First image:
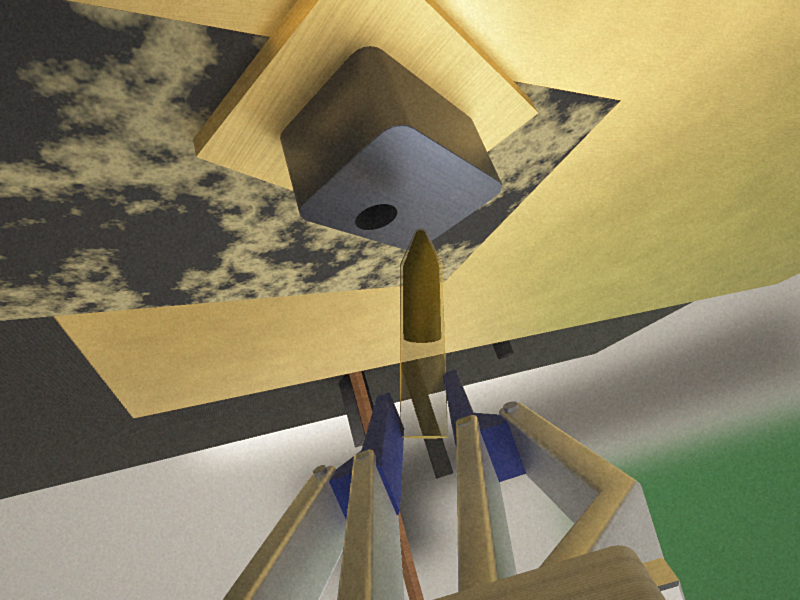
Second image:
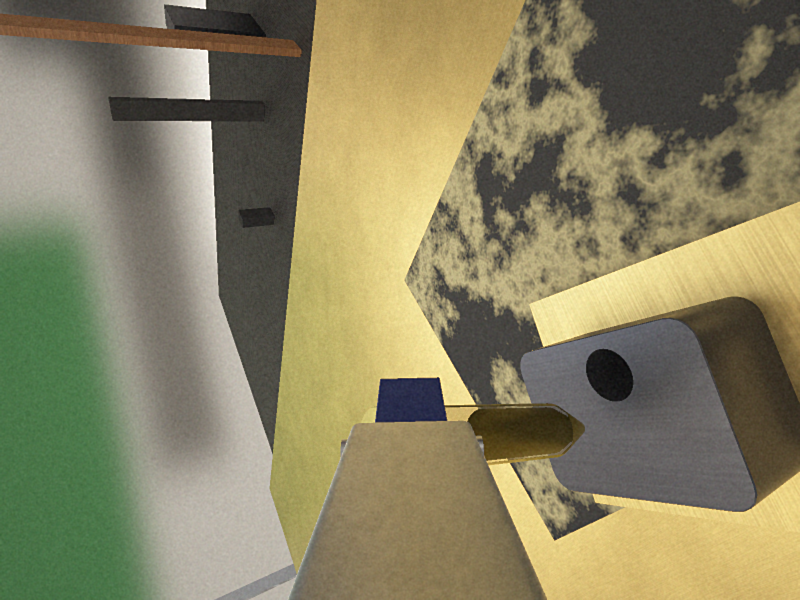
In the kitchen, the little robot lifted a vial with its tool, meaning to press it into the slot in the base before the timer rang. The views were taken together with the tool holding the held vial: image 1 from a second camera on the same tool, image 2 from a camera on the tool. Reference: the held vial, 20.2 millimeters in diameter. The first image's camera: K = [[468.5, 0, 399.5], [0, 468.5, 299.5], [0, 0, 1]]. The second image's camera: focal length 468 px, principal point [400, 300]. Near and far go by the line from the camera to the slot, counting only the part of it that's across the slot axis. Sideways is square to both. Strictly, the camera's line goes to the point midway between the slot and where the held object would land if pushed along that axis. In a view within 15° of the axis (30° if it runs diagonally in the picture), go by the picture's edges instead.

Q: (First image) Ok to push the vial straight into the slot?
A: No. Swing the vial's rear end 17° right, pivoting on its tip. Shift the vial 18.6 mm left and 2.0 mm to the far side. Then slide it straight in.
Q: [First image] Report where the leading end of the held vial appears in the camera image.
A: [420, 230]
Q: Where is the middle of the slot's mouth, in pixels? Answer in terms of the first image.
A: [376, 217]
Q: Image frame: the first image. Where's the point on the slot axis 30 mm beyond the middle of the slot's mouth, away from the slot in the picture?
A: [393, 268]
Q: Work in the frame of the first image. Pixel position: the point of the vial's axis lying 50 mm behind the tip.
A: [422, 329]
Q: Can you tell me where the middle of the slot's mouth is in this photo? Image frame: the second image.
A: [608, 375]
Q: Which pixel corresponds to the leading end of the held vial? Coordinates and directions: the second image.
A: [579, 428]
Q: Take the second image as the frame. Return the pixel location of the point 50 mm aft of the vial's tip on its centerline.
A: [491, 434]
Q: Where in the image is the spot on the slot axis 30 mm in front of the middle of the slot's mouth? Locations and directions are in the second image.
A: [557, 394]
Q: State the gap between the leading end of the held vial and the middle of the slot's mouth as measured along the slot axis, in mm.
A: 16.6 mm
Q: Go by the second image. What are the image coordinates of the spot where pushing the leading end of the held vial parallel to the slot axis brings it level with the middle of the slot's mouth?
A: [606, 416]
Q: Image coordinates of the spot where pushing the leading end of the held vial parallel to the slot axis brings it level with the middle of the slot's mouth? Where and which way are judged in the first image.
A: [410, 203]
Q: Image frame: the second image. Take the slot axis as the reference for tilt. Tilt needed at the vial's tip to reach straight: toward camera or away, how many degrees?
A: Toward, 12°
